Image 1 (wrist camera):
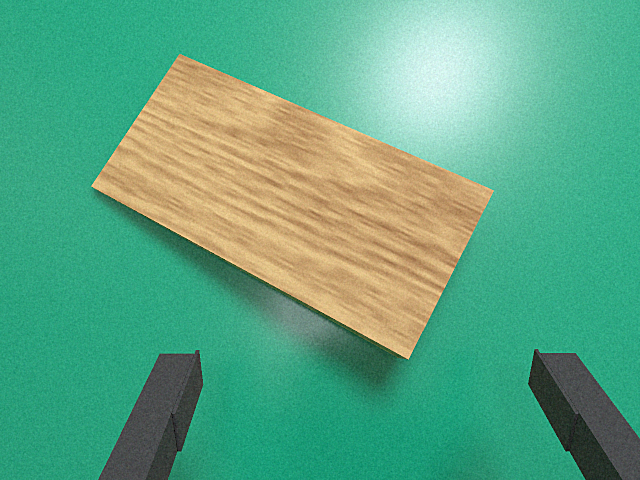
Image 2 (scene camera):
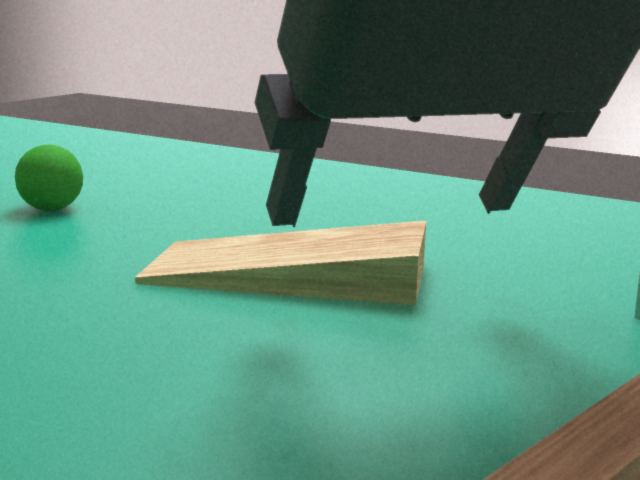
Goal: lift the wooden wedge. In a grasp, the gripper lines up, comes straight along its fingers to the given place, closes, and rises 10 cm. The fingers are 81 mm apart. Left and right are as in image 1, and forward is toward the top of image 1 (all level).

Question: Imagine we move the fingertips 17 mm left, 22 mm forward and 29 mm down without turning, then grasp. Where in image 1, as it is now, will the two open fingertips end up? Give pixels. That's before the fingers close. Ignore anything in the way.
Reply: (171, 292) and (433, 291)

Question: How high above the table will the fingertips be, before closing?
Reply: 12 mm

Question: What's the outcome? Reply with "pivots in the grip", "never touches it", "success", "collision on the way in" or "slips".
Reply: collision on the way in

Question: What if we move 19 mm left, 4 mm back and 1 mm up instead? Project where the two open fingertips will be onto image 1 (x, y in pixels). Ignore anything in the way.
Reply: (122, 384) and (454, 383)
